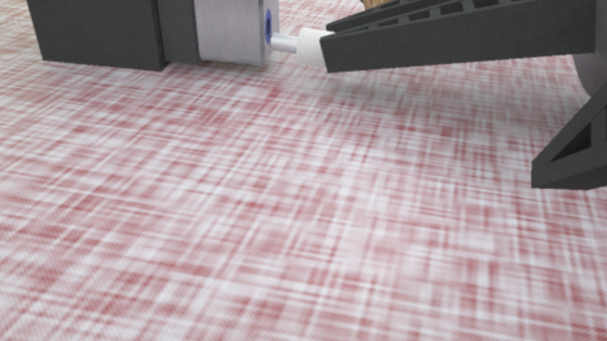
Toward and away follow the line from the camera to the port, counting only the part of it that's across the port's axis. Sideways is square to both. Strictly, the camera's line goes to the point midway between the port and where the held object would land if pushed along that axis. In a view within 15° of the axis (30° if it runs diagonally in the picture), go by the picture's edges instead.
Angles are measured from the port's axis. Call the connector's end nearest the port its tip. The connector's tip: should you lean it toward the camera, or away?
toward

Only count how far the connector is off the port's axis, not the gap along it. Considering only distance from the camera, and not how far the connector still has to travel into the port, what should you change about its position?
Move it farther from the camera

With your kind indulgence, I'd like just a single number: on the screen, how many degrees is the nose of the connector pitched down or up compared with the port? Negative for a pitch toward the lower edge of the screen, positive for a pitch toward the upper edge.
+3°

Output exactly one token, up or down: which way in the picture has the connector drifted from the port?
down

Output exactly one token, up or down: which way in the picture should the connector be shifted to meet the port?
up
